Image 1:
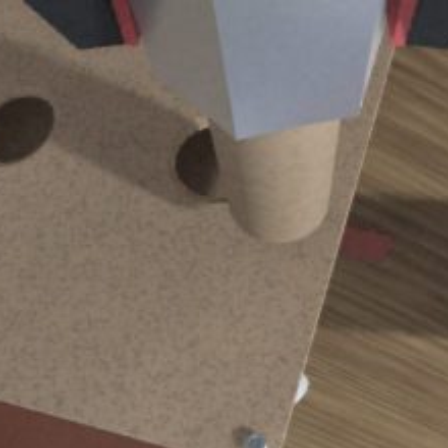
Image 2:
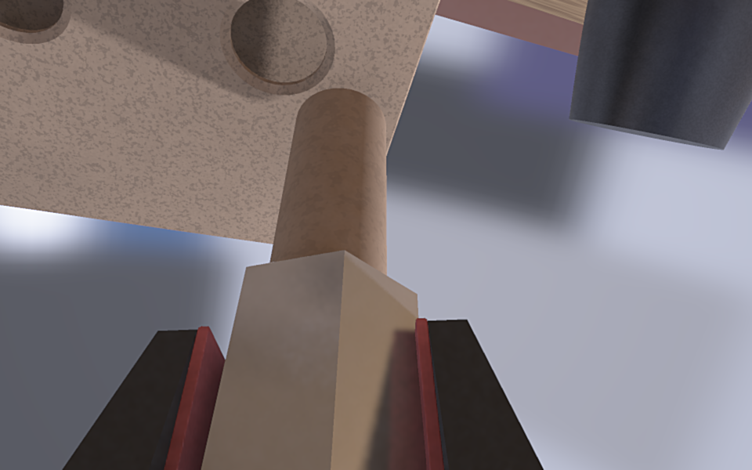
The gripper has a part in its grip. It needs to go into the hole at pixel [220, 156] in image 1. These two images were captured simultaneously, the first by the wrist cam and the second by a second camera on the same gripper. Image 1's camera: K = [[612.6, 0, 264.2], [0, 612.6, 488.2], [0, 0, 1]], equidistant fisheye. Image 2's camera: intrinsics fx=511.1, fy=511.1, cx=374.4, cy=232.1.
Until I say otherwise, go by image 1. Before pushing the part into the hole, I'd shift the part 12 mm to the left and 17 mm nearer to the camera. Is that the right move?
Not yet. That move goes the wrong way. Swing the part's rear end 2 deg to the right, pivoting on its tip. Shift the part 12 mm to the left and 17 mm further from the camera. Then push it straight in.
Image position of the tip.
[278, 197]
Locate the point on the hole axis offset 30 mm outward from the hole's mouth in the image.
[210, 81]
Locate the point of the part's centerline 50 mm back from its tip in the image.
[271, 52]
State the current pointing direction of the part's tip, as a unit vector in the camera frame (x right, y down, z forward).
[0.04, -0.03, 1.00]
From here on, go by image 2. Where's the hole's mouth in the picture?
[278, 45]
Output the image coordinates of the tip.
[341, 127]
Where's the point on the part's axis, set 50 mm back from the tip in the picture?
[325, 303]
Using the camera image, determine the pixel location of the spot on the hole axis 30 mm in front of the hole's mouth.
[262, 123]
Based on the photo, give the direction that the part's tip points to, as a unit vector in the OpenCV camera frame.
[0.01, -0.75, 0.66]
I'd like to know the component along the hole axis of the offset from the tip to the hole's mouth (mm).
9 mm
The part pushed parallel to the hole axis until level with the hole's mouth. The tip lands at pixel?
[341, 105]
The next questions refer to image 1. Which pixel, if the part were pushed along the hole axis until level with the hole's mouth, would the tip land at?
[277, 215]
